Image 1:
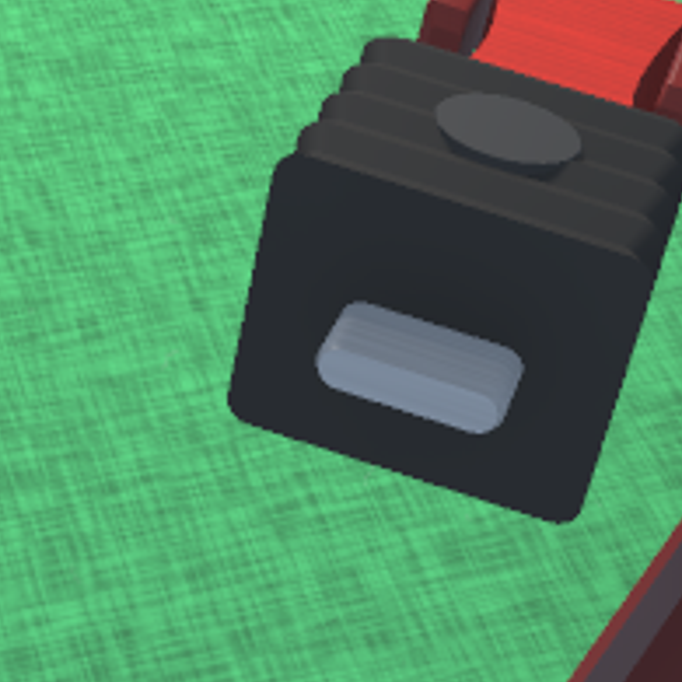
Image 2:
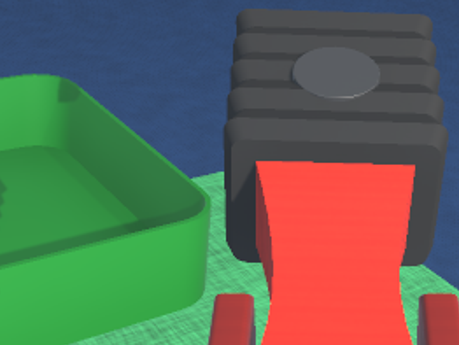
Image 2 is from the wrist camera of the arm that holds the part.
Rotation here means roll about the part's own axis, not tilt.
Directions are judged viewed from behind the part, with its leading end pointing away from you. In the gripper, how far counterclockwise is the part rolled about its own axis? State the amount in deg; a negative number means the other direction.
-2.7
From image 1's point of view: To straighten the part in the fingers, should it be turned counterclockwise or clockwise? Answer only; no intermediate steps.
clockwise
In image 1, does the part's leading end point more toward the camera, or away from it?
toward
